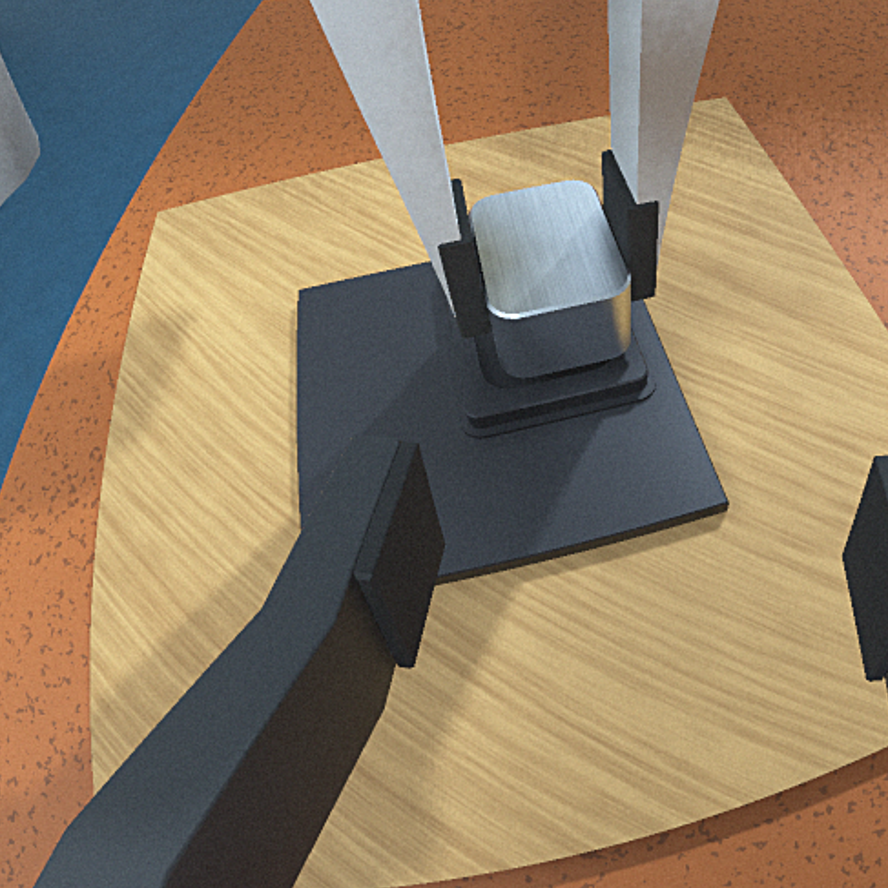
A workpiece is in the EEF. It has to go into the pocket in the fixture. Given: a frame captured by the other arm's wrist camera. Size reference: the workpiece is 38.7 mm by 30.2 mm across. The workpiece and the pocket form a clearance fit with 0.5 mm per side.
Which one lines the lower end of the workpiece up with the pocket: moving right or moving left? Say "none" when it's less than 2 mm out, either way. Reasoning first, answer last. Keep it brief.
Bottom at [552, 306], pocket at [535, 314]
Gap along the axis ≈ 3.7 mm
Pushed straight in, it lands at [553, 316]
Its miss has a component of 17.4 px right
Scale that way ≈ 4.16 px/mm
Offset = 17.4 / 4.16 = 4.2 mm
So: left
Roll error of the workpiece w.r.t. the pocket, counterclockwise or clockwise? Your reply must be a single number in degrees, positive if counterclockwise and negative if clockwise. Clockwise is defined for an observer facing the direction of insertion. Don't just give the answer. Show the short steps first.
Across its bottom, its midline runs from [492, 319] to [611, 293]
Matched to the pocket, that would run from [492, 319] to [611, 293]
So it's rolled about 0°
So: 0
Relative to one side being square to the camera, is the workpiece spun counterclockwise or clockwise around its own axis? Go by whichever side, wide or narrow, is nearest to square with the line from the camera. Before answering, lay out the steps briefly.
Across its bottom, its midline runs from [492, 319] to [611, 293]
Square to the camera, that would run from [491, 313] to [613, 298]
So it's rolled about 7° counterclockwise
So: counterclockwise
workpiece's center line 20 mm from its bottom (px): [545, 244]
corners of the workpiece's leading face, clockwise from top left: [481, 264], [591, 241], [634, 352], [507, 382]
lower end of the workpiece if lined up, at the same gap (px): [534, 304]
